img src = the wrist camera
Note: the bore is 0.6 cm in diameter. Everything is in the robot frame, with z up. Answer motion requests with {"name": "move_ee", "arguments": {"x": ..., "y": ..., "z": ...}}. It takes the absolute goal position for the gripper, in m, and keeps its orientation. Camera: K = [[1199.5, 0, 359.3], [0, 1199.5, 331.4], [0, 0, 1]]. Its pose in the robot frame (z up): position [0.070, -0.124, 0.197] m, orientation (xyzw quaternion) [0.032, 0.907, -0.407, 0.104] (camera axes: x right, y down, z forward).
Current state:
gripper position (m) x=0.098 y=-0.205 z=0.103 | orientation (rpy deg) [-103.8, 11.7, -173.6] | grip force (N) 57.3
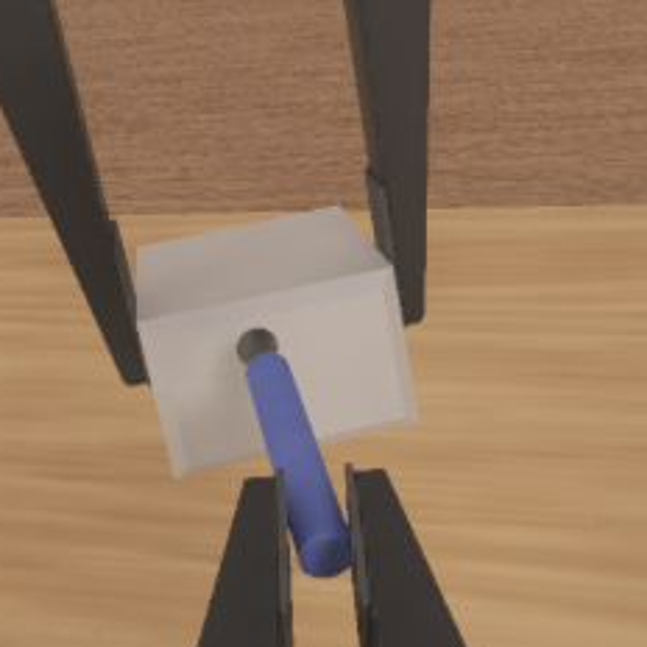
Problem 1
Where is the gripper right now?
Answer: x=0.098 y=-0.205 z=0.103

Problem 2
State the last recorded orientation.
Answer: [-103.8, 11.7, -173.6]
